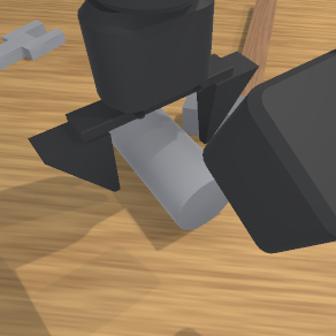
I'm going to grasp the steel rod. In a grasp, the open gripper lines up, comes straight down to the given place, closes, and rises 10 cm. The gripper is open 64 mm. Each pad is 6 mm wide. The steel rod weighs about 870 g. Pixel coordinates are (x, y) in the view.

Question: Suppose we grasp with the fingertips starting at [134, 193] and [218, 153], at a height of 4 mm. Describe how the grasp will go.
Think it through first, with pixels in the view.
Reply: Way in: clear.
The fingers overlap it by 36 mm from their tips.
Width at the pads: 39 mm
Once gripped, the pads press on it head-on.
Weight: about 870 g
Center of mass: [161, 154], 6 mm horizontally from the middle of where it's gripped
The pads can hold that.
Answer: It's held firmly, and lifts cleanly.
